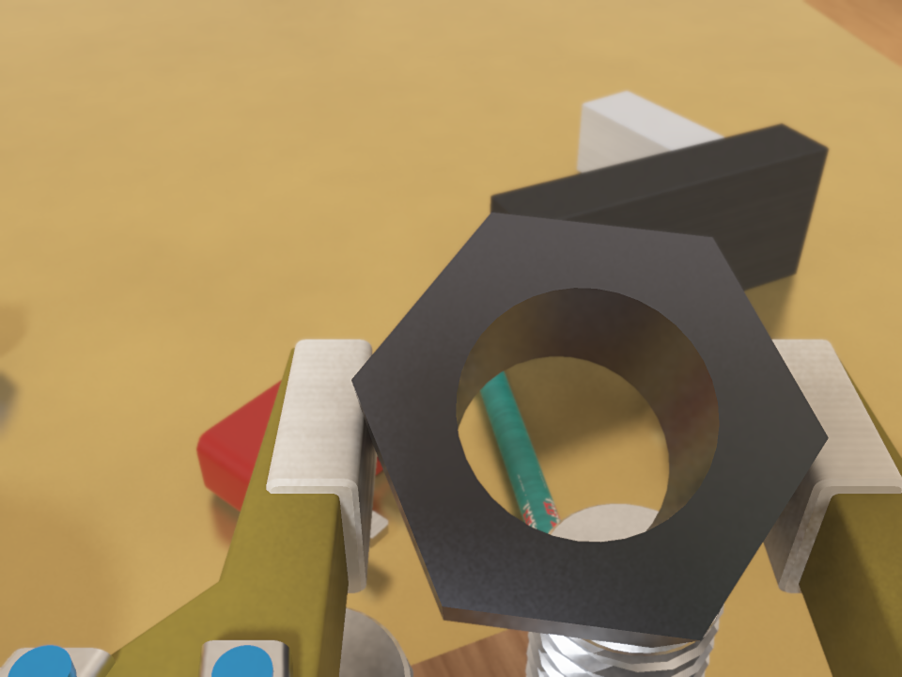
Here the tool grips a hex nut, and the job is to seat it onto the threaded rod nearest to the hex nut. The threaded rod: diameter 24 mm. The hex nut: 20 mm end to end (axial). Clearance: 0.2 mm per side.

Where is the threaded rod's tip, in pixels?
[629, 568]
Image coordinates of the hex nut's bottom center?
[561, 457]
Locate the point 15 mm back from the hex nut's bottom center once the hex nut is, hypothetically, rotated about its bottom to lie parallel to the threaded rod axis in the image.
[571, 354]
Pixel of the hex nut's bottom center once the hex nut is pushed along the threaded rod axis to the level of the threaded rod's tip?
[551, 562]
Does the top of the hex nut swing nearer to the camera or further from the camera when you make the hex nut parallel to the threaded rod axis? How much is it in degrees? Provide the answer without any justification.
further, 31.9°
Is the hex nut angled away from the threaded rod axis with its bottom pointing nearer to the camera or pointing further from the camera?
further
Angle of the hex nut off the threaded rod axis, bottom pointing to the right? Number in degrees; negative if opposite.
-7.4
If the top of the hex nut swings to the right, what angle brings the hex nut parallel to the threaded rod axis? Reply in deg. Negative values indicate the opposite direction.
-7.4
